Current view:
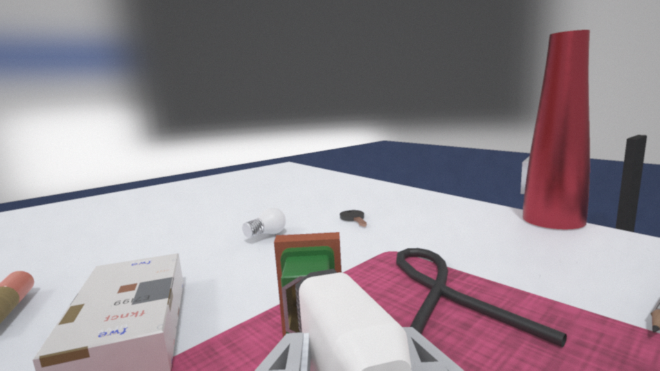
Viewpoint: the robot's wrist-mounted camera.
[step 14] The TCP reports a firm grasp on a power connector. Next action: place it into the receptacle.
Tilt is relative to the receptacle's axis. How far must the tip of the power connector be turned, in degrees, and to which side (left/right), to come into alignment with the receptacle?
14 degrees, right

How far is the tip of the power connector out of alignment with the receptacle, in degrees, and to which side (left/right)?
14 degrees, left

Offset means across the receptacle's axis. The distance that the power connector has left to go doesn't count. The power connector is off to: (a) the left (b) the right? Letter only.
b

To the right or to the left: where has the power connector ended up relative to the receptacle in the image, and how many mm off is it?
To the right, 3 mm

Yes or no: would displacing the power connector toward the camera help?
No

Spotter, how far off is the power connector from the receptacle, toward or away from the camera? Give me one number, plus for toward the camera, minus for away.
+5 mm

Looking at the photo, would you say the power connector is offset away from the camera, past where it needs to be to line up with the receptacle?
No

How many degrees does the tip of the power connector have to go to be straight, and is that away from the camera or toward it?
11°, toward the camera
